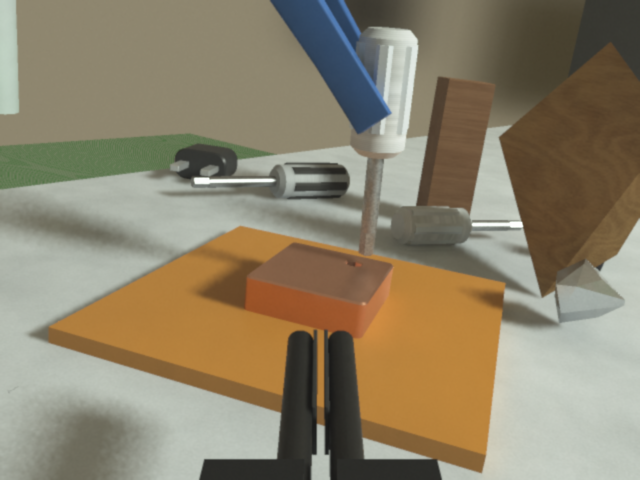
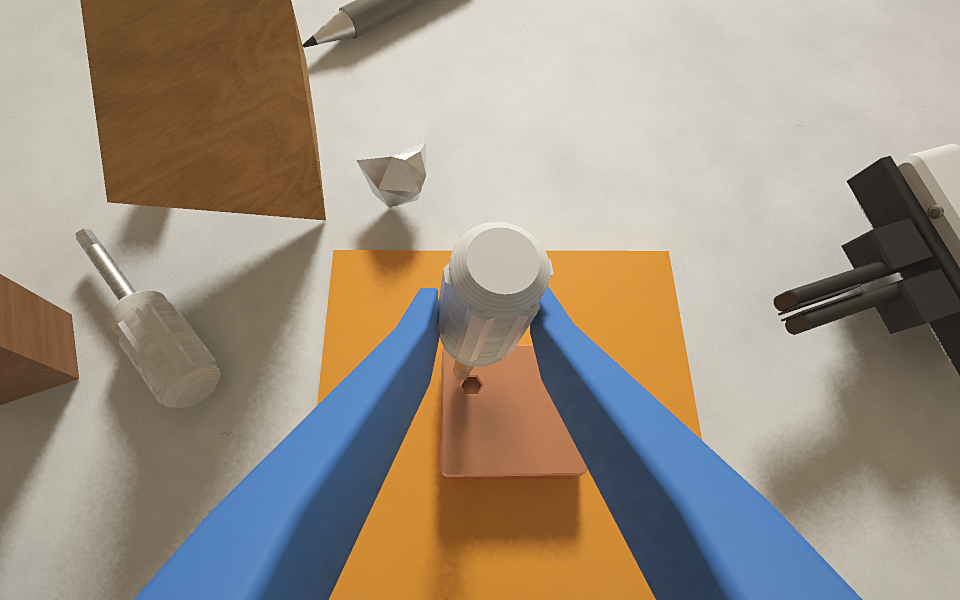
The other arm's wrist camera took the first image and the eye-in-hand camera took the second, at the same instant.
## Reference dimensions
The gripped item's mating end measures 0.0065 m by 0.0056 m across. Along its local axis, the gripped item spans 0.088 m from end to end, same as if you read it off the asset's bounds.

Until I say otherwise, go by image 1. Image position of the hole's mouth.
(353, 263)
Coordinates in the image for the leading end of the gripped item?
(365, 253)
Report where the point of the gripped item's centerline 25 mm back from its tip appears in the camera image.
(372, 195)
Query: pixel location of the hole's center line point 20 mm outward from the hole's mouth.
(360, 216)
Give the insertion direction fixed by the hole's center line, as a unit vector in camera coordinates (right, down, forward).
[-0.12, 0.95, 0.29]
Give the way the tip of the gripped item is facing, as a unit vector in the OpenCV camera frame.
[-0.07, 0.93, 0.37]
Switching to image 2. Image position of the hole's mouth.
(471, 385)
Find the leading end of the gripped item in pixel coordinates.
(461, 371)
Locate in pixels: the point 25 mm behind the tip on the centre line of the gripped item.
(469, 350)
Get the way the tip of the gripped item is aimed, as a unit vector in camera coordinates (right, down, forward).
[-0.12, 0.38, 0.92]
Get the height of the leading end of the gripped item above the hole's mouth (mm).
4 mm
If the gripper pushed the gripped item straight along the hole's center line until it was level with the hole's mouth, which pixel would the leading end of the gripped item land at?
(461, 374)
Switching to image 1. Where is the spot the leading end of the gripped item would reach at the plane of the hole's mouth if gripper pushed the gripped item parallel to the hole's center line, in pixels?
(364, 262)
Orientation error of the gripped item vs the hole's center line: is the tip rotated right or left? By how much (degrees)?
Right, 2°
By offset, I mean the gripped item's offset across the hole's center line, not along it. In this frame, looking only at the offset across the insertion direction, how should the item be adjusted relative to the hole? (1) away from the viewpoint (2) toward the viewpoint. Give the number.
2
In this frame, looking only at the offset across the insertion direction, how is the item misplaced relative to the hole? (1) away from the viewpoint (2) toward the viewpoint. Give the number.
1
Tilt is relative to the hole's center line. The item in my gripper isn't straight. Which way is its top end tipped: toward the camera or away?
Toward the camera.
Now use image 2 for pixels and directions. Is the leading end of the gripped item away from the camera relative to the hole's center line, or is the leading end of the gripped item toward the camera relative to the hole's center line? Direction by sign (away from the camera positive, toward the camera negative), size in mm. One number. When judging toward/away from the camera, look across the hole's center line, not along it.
4
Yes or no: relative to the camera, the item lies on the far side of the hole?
Yes
